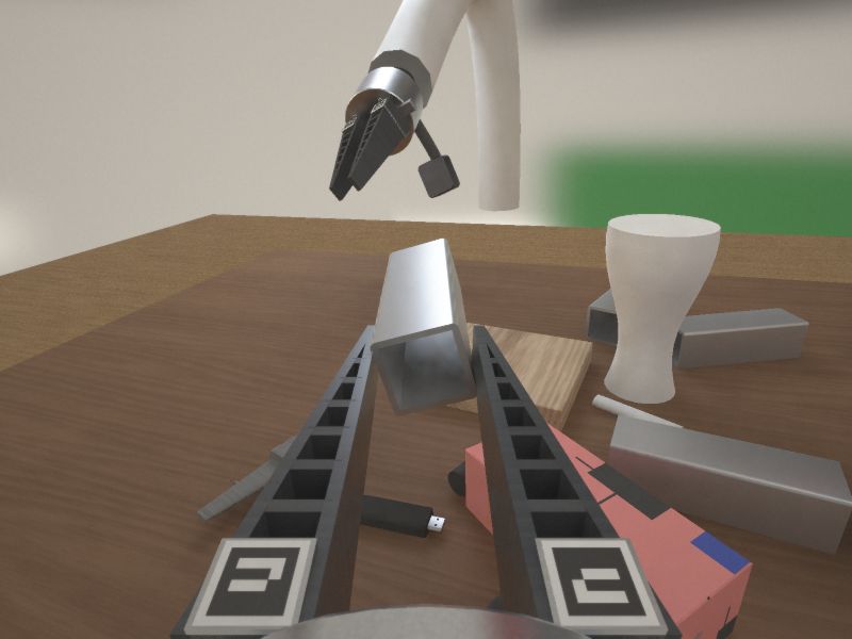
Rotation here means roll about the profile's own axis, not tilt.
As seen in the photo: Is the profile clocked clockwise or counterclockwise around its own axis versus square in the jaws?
counterclockwise
